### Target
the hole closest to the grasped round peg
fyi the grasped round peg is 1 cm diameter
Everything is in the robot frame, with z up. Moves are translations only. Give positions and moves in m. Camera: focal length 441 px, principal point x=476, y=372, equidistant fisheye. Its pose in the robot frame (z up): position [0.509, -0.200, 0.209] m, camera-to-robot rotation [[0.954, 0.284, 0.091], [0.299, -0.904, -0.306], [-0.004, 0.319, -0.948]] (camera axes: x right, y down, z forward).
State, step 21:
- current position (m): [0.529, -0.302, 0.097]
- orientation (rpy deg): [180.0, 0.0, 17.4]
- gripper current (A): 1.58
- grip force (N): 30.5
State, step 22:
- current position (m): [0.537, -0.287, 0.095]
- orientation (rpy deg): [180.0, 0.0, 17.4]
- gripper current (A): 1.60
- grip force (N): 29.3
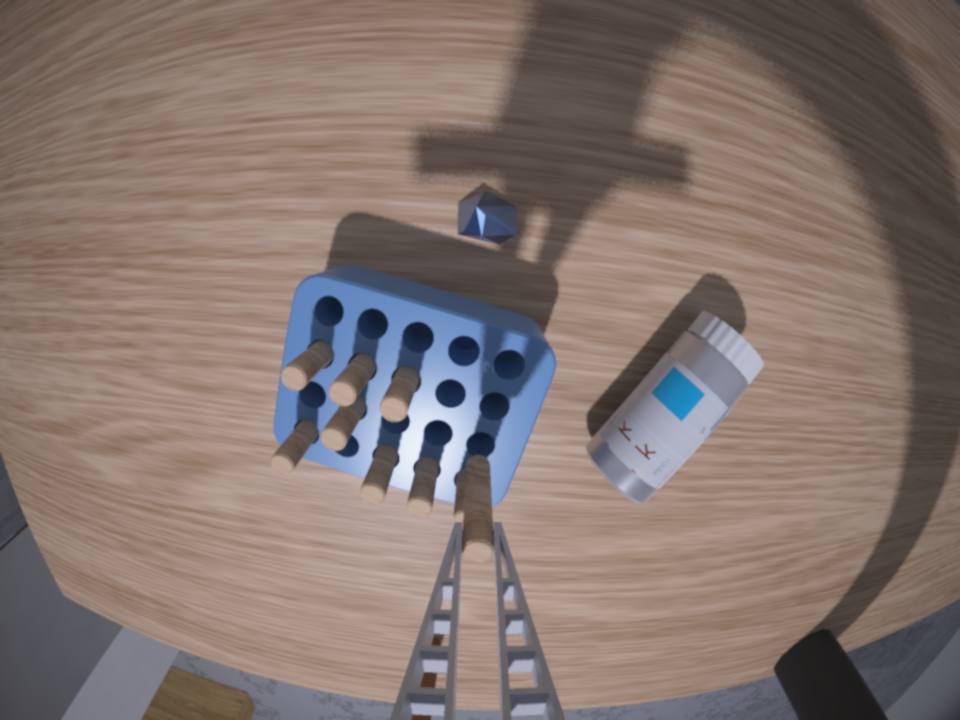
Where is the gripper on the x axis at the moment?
0.537 m
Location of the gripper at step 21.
[0.529, -0.302, 0.097]
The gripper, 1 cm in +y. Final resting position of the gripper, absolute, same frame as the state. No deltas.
[0.537, -0.277, 0.095]
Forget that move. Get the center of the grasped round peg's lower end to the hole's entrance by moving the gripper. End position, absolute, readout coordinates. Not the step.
[0.536, -0.281, 0.088]
